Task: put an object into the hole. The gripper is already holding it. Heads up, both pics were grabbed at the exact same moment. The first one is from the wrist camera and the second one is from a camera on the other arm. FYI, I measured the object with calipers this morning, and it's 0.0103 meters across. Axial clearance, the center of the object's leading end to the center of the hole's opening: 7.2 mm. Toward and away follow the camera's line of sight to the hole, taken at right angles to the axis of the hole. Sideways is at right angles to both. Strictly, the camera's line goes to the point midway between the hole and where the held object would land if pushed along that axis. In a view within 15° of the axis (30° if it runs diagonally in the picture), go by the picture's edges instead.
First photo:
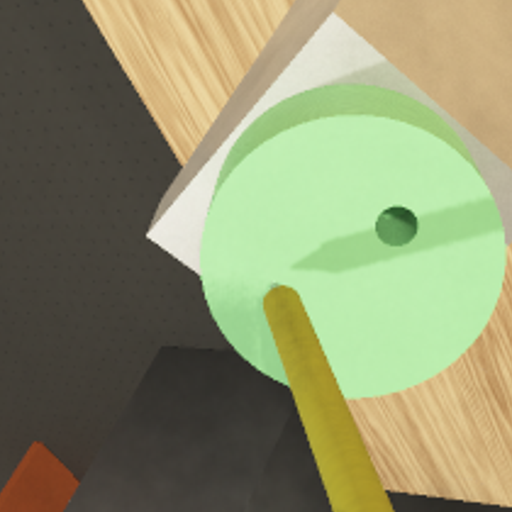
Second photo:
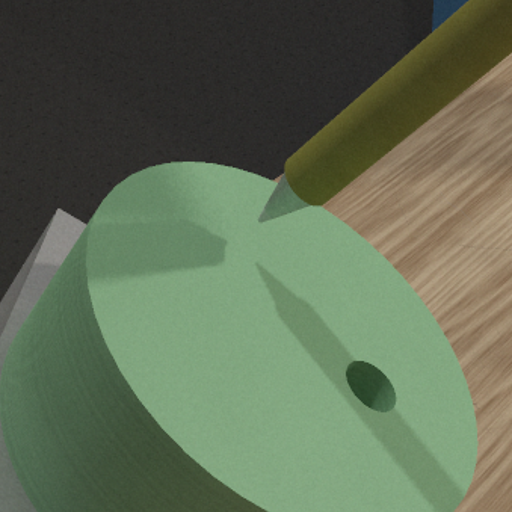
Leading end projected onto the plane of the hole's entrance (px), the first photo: [274, 273]
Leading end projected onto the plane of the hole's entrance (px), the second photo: [240, 244]
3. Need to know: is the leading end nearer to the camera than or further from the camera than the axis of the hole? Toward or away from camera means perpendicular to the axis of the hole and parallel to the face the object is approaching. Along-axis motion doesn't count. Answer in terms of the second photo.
Further
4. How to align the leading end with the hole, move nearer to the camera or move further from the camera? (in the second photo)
Nearer
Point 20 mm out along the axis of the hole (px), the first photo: [402, 252]
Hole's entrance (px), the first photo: [396, 226]
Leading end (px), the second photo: [259, 220]
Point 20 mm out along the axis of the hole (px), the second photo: [434, 324]
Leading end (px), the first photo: [273, 283]
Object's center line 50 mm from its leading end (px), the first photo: [305, 363]
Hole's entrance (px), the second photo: [371, 386]
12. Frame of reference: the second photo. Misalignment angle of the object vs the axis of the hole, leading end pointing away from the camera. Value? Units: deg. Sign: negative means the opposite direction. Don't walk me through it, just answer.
4.7
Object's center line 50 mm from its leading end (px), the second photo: [446, 63]
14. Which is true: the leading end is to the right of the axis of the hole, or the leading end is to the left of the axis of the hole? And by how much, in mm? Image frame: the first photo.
Left, 35.6 mm
